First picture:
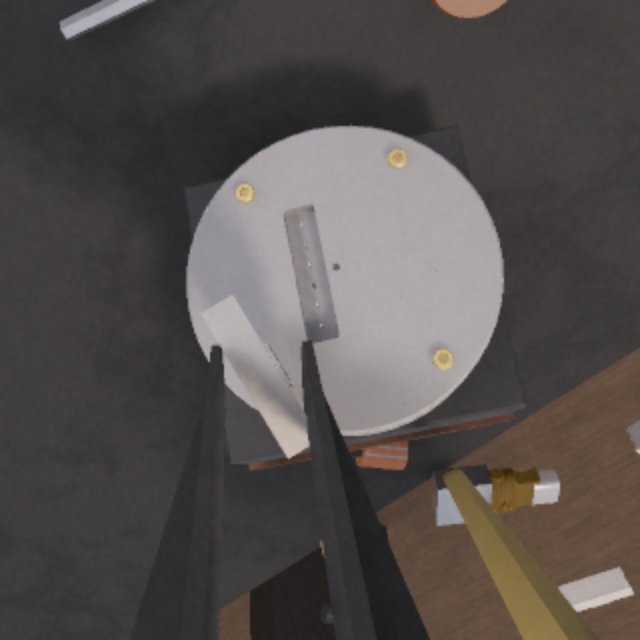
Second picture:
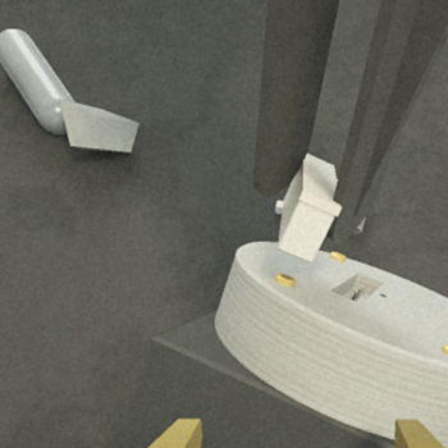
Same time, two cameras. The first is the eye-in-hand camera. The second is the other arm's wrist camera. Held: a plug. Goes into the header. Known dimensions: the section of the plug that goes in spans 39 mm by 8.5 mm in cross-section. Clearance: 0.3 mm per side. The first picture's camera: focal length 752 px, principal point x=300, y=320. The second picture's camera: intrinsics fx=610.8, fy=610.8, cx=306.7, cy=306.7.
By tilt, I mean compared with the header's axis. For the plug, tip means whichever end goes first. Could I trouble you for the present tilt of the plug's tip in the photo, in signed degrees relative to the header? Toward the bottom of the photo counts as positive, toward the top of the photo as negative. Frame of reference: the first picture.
-5°

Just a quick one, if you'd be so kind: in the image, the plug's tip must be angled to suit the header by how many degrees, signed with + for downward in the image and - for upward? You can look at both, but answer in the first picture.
+5°

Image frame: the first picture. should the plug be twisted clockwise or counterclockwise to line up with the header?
clockwise

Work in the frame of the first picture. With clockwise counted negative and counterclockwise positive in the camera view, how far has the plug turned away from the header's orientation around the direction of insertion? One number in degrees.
+20°

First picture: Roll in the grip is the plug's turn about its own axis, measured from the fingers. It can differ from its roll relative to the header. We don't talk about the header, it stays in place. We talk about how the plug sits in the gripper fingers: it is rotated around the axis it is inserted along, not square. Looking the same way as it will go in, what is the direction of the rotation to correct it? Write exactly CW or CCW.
CW

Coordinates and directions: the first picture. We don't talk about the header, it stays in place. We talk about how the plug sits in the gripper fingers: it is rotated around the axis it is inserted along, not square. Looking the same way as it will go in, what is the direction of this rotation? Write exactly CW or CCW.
CCW

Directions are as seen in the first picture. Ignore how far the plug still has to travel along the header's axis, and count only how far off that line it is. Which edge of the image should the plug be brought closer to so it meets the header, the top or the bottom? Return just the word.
top

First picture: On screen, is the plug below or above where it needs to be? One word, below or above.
below

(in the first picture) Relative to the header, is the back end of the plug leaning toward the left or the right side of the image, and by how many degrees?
Toward the right side, 8 degrees

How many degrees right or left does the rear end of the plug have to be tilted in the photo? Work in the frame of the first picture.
8° left.

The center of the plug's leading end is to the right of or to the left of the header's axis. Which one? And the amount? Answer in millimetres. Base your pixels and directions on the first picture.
left, 11 mm

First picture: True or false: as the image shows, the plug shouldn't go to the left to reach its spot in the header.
True
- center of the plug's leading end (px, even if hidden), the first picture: x=262, y=377
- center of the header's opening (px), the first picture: x=310, y=272
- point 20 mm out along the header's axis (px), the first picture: x=301, y=254
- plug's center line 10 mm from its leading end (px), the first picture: x=260, y=376
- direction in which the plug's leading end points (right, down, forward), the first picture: [-0.02, 0.09, 1.00]
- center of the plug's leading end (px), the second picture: x=296, y=228
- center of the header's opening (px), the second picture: x=359, y=286
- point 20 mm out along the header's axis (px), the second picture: x=384, y=222
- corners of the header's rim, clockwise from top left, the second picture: x=329, y=290, x=358, y=272, x=384, y=283, x=361, y=304
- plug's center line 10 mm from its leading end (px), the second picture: x=312, y=193
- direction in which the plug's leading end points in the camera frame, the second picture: [-0.41, 0.82, 0.39]
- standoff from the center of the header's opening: 13 mm
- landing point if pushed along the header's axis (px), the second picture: x=279, y=277
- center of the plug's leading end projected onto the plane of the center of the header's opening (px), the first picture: x=270, y=382
